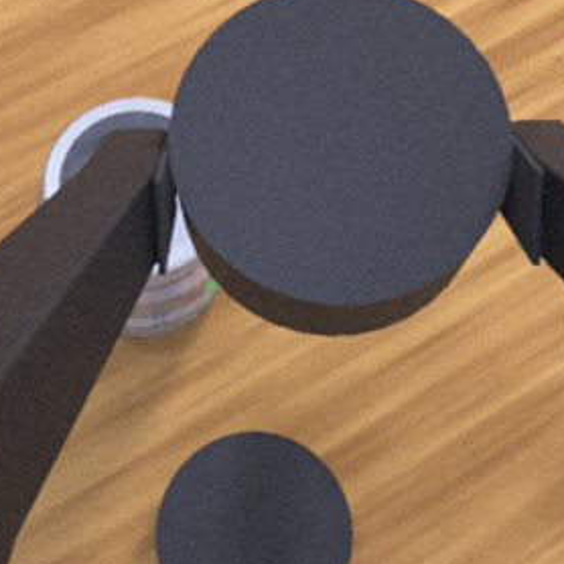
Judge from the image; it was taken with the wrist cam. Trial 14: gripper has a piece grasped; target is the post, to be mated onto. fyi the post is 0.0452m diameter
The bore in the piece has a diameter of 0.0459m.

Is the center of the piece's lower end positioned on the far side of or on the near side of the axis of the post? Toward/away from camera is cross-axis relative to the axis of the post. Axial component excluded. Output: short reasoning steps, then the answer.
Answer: Bottom at [330, 186], post at [137, 182]
Gap along the axis ≈ 83.1 mm
Pushed straight on, it lands at [278, 296]
Its miss has a component of 88.8 px to the near side
Scale that way ≈ 4.12 px/mm
Offset = 88.8 / 4.12 = 21.6 mm
=> near side
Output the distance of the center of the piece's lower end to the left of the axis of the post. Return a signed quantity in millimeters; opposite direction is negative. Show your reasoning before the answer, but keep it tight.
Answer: Bottom at [330, 186], post at [137, 182]
Gap along the axis ≈ 83.1 mm
Pushed straight on, it lands at [278, 296]
Its miss has a component of 157.9 px right
Scale that way ≈ 4.25 px/mm
Offset = 157.9 / 4.25 = 37.2 mm
=> -37.2
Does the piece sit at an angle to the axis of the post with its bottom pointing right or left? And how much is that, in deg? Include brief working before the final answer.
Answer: Bottom at [330, 186]
20 mm back along its center line: [338, 145]
If it were straight, that would be at [351, 144]
The difference has a component of 12.5 px left
At about 6.81 px/mm, that's 12.5 / 6.81 = 1.8 mm
Its tail end leans asin(1.8 / 20) = 5° that way, so its bottom points right
=> 5° right
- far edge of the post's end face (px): [153, 100]
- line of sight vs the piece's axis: 18°
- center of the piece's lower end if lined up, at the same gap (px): [130, 30]
